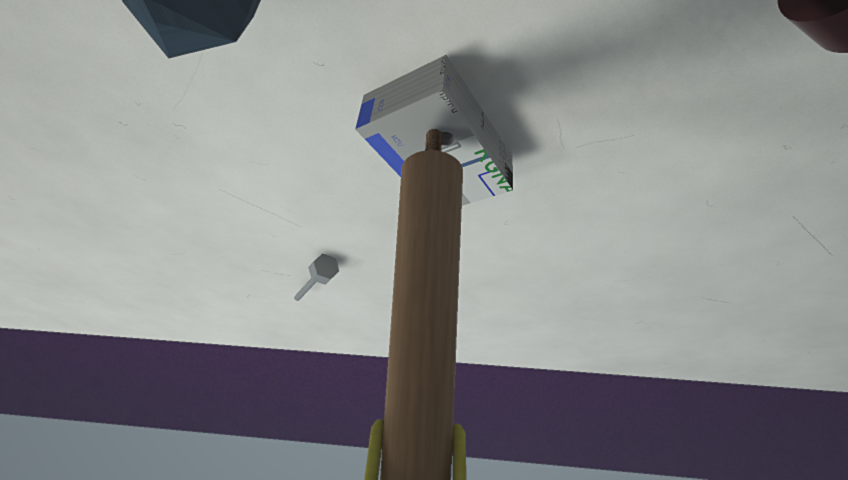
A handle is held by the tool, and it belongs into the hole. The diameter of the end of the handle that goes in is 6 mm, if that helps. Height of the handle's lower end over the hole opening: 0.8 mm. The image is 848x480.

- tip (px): (434, 134)
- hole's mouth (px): (445, 138)
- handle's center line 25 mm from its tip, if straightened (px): (428, 186)
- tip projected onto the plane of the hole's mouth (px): (434, 132)
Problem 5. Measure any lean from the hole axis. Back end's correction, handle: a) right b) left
b
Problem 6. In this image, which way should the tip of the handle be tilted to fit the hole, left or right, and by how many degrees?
Right, 2 degrees
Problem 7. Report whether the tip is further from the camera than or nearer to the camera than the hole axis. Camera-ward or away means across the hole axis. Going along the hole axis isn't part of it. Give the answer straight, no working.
nearer
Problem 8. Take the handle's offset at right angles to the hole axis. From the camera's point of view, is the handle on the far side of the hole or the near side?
The near side
